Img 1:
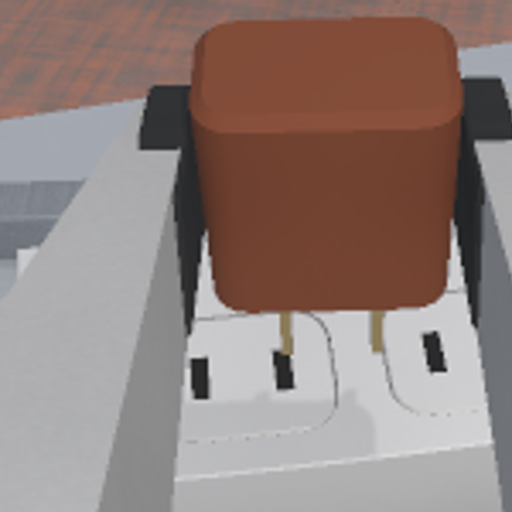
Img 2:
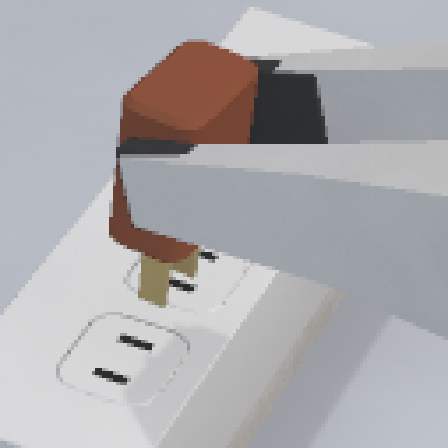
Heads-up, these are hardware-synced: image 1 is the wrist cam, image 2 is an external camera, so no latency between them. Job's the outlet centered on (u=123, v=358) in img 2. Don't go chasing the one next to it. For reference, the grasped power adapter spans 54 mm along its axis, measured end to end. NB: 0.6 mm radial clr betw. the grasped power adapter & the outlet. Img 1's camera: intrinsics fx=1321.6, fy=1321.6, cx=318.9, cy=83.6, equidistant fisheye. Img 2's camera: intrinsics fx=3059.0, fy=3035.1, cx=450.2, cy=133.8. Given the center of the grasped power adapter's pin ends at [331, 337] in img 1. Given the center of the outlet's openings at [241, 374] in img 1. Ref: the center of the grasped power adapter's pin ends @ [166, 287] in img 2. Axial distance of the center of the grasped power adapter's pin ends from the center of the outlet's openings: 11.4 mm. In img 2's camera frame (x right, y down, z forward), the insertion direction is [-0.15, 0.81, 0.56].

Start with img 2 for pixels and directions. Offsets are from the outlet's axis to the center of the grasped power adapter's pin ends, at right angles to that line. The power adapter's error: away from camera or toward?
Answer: Away from the camera.
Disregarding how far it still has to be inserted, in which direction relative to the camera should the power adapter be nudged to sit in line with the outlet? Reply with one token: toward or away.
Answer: toward
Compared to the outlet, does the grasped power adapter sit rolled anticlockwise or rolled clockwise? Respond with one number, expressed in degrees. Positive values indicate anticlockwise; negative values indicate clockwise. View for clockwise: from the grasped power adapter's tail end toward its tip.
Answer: -6
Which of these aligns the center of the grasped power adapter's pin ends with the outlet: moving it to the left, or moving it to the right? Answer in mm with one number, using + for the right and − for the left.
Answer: -7.4
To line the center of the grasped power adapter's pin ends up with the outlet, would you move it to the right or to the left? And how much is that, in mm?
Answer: 7.4 mm left
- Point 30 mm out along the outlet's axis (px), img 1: [227, 251]
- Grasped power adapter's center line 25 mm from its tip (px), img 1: [329, 227]
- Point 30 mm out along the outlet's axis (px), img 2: [135, 246]
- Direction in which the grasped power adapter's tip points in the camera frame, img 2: [-0.15, 0.81, 0.56]
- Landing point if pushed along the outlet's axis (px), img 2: [161, 328]
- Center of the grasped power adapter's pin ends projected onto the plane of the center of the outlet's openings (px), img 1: [332, 380]
